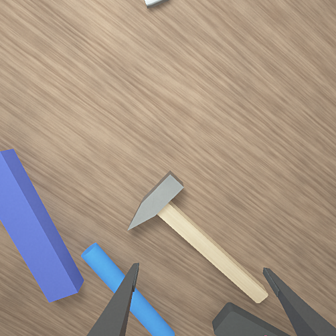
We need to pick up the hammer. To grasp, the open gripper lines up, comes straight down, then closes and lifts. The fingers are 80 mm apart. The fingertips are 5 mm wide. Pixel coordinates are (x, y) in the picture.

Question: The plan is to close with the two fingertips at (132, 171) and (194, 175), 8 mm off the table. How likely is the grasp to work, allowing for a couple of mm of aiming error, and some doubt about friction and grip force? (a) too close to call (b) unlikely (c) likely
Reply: b
